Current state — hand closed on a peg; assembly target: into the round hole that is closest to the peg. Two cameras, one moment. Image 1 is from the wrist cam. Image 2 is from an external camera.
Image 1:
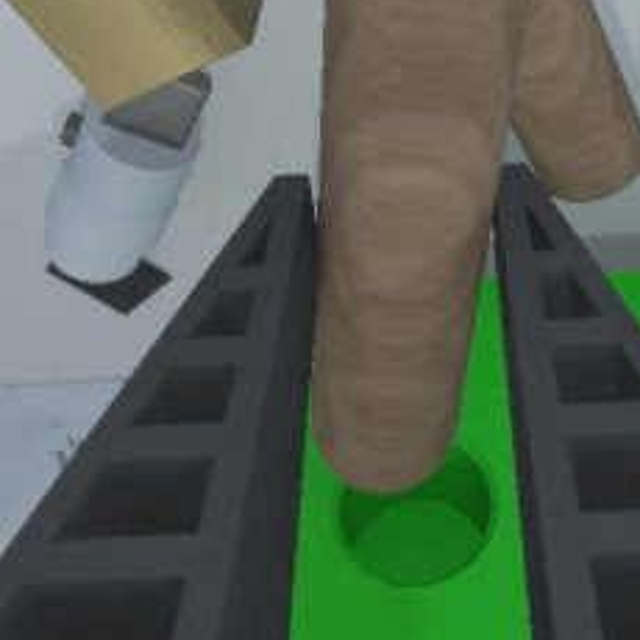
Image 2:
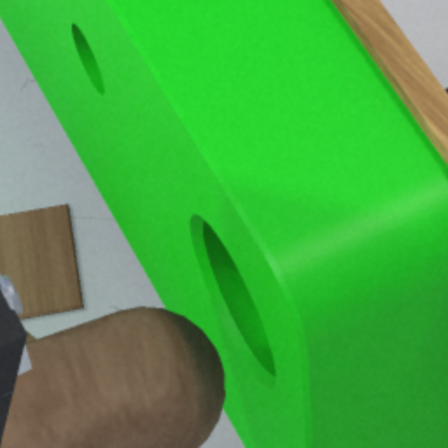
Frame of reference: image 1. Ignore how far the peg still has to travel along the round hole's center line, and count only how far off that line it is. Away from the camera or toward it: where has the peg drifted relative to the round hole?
Away from it
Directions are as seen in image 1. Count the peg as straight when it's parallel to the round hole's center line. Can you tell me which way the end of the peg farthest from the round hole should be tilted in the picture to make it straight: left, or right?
Left
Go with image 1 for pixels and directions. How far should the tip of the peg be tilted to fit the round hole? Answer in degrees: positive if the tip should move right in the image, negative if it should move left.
+7°
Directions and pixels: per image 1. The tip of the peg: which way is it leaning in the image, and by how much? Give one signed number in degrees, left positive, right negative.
7°
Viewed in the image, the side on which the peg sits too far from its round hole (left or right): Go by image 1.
Left
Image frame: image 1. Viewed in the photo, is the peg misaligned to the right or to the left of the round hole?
Left
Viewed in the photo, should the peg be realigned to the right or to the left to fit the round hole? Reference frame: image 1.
Right
